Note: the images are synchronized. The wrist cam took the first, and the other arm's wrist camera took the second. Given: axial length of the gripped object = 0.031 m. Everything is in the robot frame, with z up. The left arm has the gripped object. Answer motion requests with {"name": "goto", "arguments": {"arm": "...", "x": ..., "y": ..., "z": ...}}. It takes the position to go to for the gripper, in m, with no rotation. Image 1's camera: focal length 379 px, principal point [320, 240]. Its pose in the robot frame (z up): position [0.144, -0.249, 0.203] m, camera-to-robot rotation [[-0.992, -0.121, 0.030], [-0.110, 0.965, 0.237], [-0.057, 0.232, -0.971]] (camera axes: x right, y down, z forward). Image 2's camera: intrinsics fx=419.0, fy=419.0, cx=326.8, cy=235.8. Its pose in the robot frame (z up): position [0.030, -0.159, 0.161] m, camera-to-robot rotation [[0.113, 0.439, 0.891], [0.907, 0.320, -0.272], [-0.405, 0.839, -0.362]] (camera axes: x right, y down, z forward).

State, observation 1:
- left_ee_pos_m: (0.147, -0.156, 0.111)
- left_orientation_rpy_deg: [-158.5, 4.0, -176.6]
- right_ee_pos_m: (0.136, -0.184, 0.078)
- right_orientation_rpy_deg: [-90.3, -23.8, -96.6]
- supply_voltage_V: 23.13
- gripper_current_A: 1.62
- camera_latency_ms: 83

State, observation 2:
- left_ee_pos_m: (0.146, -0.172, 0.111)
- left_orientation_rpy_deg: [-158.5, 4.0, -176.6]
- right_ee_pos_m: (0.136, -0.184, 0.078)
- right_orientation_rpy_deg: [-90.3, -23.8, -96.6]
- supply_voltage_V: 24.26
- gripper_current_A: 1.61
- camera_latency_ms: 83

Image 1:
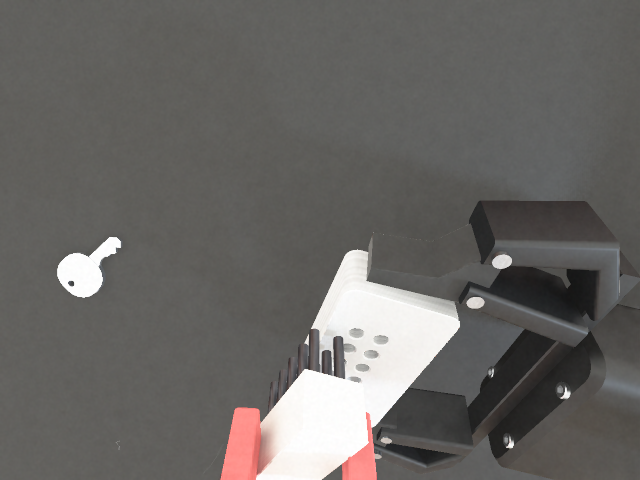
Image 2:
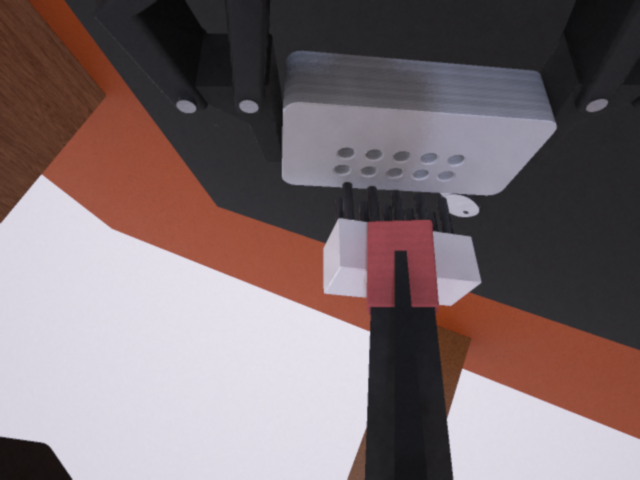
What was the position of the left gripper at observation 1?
(0.147, -0.156, 0.111)
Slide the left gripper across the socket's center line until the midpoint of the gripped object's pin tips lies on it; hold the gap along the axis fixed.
{"name": "goto", "arguments": {"arm": "left", "x": 0.131, "y": -0.170, "z": 0.110}}
